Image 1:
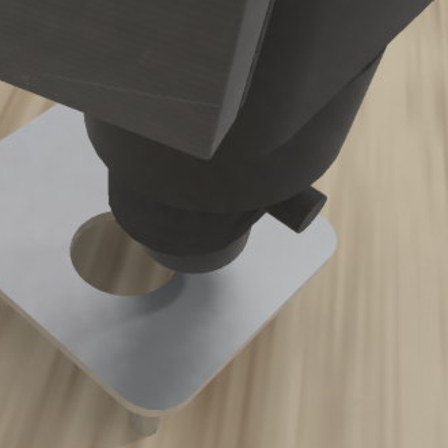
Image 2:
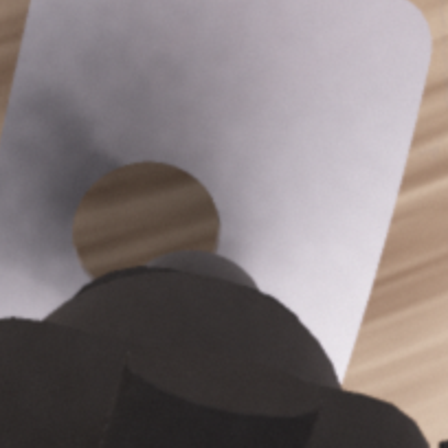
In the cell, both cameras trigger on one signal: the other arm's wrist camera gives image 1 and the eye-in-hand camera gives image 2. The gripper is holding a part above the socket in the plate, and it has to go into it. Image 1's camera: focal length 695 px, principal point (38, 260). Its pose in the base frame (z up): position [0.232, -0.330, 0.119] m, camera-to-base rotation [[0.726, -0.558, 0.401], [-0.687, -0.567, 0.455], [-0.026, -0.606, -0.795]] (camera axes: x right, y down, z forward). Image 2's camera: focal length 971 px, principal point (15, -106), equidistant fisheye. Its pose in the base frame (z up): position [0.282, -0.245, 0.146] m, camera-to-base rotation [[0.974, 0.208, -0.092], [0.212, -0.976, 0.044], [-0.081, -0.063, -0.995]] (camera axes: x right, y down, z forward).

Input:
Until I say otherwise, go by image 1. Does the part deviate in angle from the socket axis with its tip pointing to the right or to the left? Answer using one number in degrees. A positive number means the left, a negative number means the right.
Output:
-2
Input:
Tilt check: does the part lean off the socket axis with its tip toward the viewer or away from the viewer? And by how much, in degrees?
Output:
away, 9°
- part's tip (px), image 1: (191, 227)
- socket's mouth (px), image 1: (124, 251)
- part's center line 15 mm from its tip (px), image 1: (199, 177)
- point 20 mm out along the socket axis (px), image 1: (132, 176)
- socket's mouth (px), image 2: (146, 233)
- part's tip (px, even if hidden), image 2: (191, 317)
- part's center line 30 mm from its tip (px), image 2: (171, 422)
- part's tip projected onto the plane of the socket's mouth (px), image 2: (186, 298)
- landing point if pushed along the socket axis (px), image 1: (185, 253)
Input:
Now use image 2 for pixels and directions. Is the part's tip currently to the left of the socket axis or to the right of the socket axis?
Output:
right
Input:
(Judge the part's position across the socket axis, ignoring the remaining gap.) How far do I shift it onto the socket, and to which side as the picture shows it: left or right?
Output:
3.4 mm to the left
